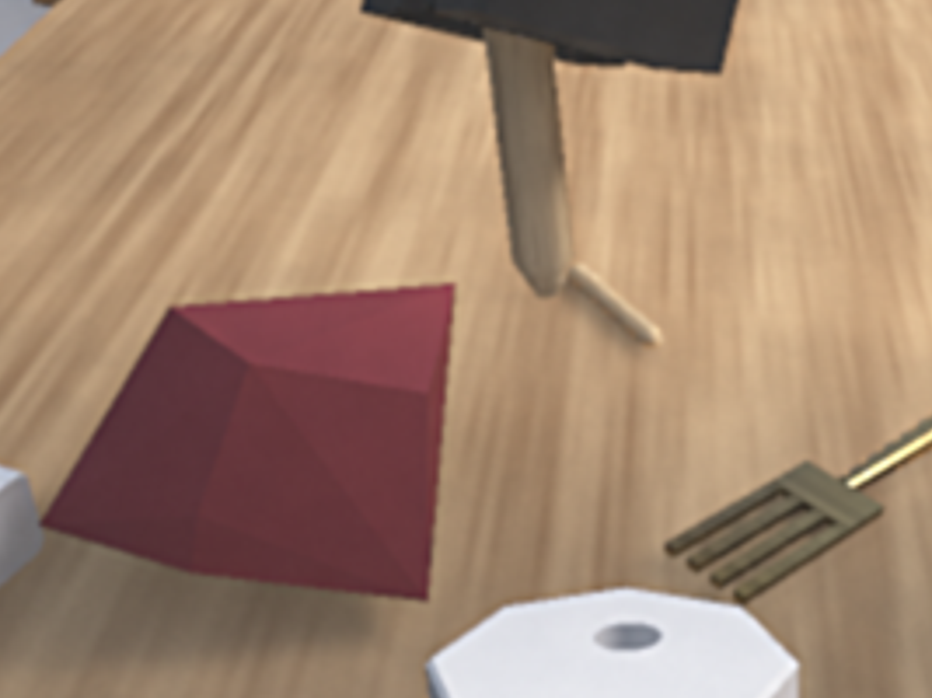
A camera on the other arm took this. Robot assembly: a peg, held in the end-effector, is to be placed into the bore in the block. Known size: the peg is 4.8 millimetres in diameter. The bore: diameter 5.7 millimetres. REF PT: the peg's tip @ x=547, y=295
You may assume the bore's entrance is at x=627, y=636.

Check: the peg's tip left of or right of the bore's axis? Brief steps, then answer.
Leading end at x=547, y=295, bore at x=627, y=636
Gap along the axis ≈ 28.2 mm
Pushed straight in, it lands at x=564, y=635
Its miss has a component of 63.7 px left
Scale that way ≈ 12.23 px/mm
Offset = 63.7 / 12.23 = 5.2 mm
Final answer: left
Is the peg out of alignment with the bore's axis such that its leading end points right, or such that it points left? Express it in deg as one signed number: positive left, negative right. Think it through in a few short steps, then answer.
Leading end at x=547, y=295
10 mm back along its center line: x=532, y=160
If it were straight, that would be at x=540, y=159
The difference has a component of 8.7 px left
At about 13.84 px/mm, that's 8.7 / 13.84 = 0.6 mm
Its rear end leans asin(0.6 / 10) = 3° that way, so its leading end points right
Final answer: -3
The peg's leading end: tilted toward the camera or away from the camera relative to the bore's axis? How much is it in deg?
away, 2 deg
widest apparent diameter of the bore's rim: 69 px
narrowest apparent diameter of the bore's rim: 29 px
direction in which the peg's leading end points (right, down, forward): [0.06, 0.92, 0.38]
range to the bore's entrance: 11.5 cm
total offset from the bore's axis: 5.3 mm
